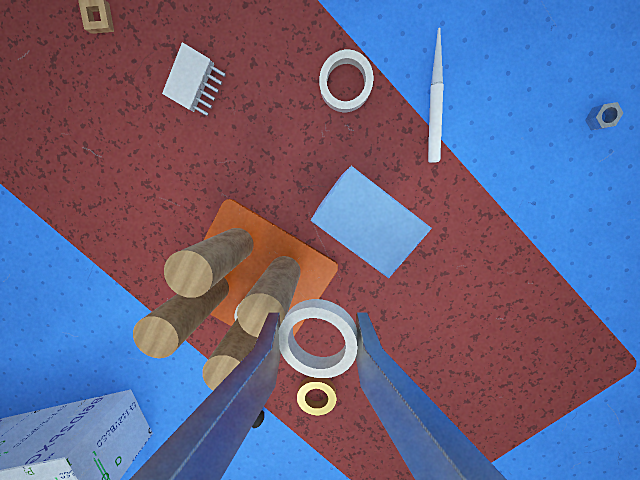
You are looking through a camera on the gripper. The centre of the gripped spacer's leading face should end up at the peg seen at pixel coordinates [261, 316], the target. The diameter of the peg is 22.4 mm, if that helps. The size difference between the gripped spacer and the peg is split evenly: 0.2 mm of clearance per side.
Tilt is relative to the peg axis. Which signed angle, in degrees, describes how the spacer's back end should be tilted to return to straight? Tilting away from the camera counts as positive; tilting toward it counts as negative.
-5°
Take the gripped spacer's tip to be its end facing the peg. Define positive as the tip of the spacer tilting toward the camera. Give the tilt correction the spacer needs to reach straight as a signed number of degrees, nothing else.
-5
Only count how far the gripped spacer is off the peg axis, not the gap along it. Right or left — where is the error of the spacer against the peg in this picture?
Right
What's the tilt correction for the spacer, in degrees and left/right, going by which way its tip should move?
6° left
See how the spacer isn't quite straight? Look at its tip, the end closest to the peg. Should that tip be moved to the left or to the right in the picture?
Left
